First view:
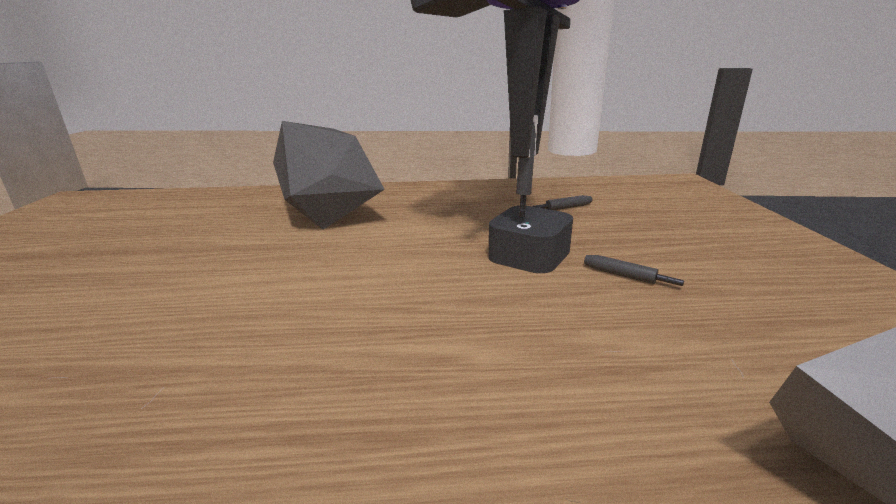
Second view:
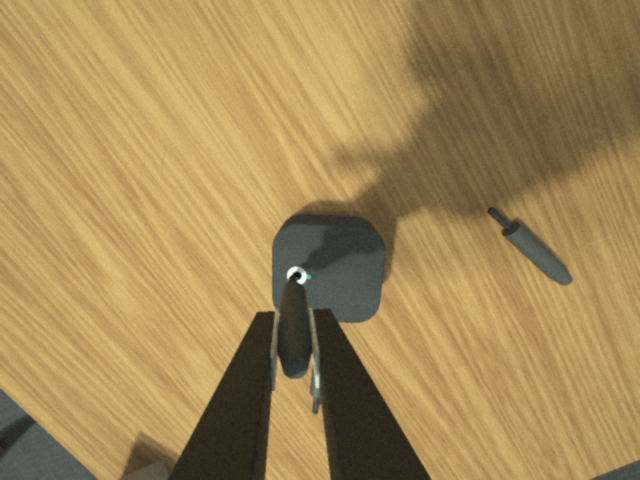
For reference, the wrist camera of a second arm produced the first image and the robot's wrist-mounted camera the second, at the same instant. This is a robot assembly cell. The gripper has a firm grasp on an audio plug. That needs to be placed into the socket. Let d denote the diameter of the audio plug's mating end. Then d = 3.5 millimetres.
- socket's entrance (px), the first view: (523, 226)
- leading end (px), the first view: (521, 217)
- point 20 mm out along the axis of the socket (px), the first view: (525, 193)
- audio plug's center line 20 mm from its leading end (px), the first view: (524, 183)
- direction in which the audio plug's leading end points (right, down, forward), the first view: [-0.03, 0.95, 0.32]
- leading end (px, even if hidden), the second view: (292, 278)
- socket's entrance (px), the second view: (296, 275)
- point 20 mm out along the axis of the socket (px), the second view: (291, 297)
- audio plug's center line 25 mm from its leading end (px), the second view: (293, 307)
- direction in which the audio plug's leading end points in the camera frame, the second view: [-0.10, -0.24, 0.97]
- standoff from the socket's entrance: 5.7 mm
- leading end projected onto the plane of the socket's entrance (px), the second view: (294, 273)
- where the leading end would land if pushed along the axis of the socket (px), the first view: (521, 226)
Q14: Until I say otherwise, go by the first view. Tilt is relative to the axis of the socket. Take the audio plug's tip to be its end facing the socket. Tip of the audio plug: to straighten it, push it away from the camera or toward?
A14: Away
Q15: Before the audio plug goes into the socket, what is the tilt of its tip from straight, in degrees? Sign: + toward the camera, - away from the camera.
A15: +7°
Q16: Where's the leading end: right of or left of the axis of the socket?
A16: left
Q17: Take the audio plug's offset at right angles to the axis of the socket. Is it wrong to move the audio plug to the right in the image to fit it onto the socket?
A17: No
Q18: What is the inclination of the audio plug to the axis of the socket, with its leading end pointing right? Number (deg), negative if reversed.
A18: -1
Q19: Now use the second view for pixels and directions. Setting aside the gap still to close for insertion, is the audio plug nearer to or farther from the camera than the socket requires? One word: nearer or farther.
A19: nearer
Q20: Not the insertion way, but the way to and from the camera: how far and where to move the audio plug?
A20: 0.9 mm farther from the camera
